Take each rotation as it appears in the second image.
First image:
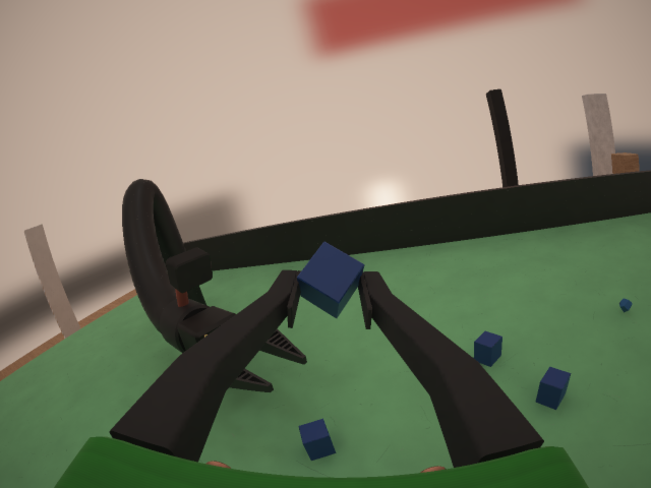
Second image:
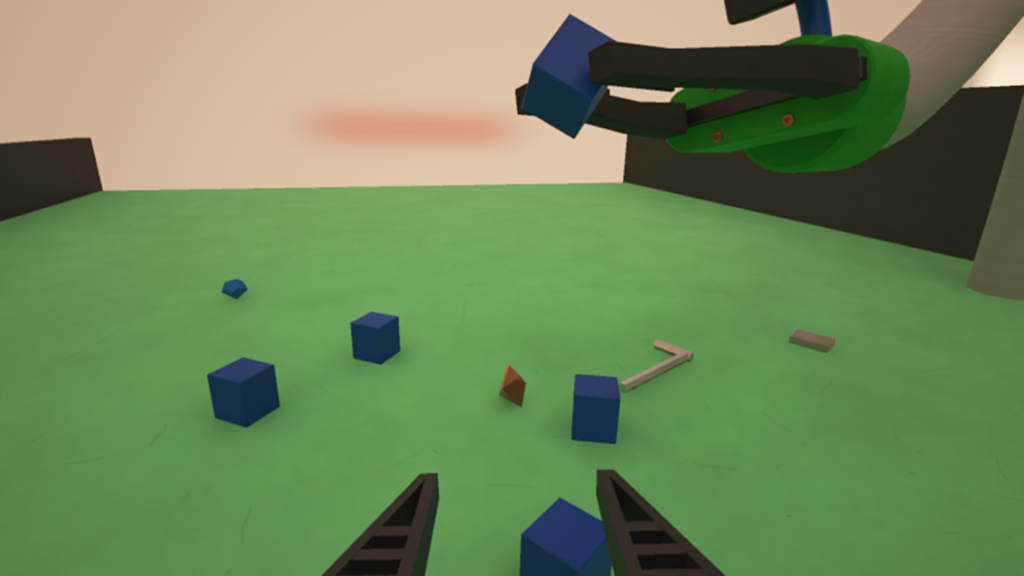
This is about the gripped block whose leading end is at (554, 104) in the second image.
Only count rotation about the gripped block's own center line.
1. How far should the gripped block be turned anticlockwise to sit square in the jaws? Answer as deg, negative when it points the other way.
-32
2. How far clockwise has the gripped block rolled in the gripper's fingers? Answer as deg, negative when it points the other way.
-32
